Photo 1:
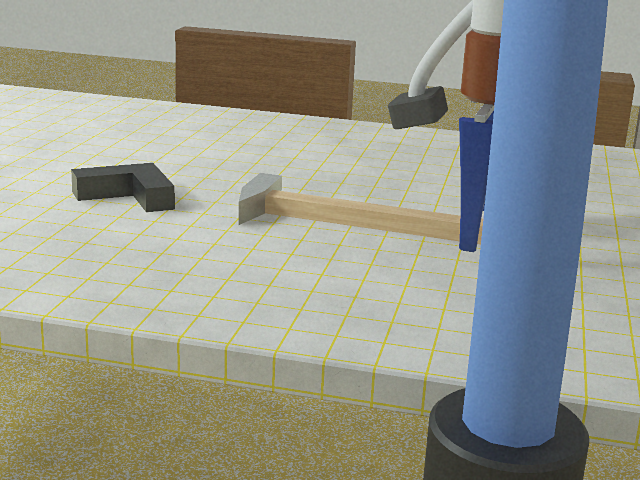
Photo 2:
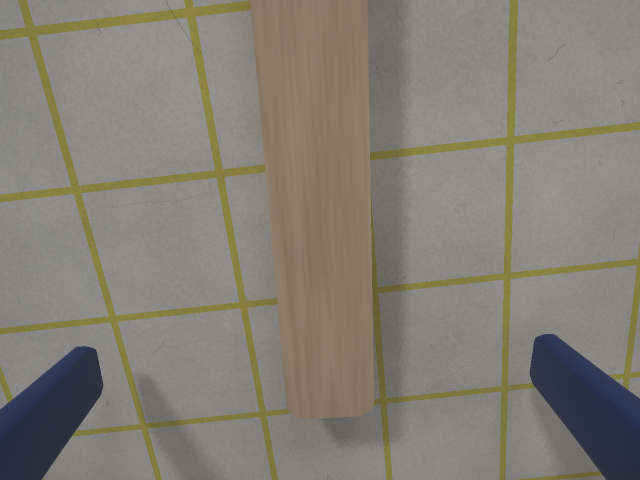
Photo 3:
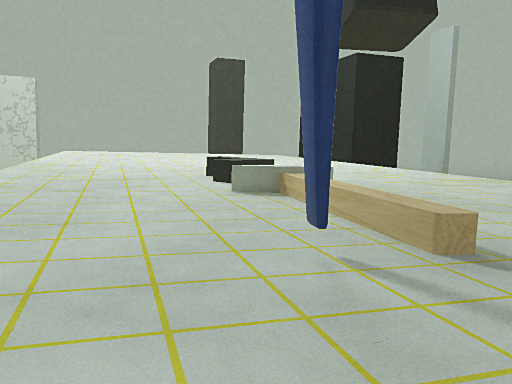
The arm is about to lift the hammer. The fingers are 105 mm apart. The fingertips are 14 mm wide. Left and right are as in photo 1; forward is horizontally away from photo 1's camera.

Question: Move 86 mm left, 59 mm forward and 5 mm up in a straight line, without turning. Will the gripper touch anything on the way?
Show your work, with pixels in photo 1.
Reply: Path of the gripper's tip: (478, 229) to (378, 199)
Height above the table: 11 mm to 15 mm
Nothing is in the way.
Answer: No.
